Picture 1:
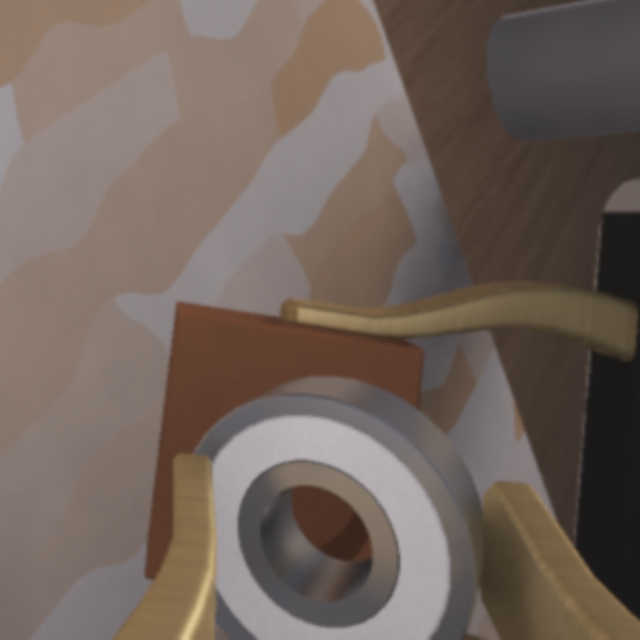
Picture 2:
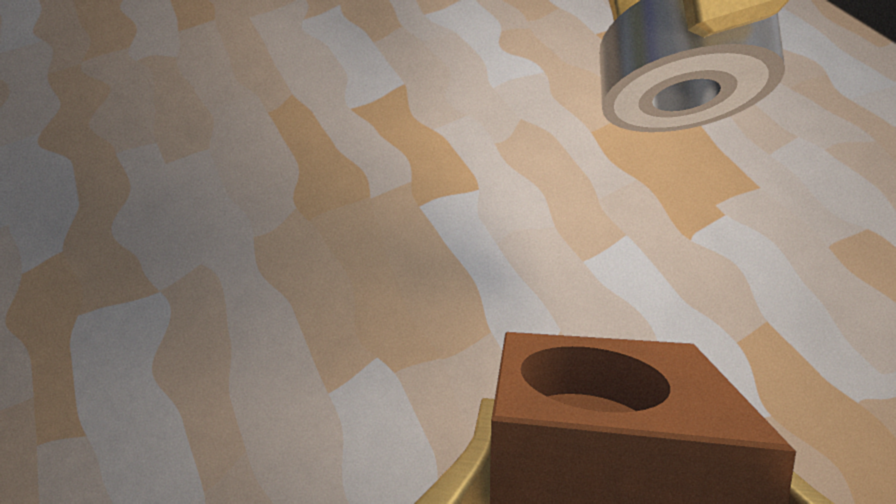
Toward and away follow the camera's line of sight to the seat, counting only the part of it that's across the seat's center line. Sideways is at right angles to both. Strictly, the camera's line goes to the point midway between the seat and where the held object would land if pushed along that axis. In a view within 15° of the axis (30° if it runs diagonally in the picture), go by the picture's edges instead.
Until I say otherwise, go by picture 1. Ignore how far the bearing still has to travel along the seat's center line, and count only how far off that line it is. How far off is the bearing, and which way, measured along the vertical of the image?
17 mm toward the top

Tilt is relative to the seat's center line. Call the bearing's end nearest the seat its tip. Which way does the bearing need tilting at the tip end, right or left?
Left
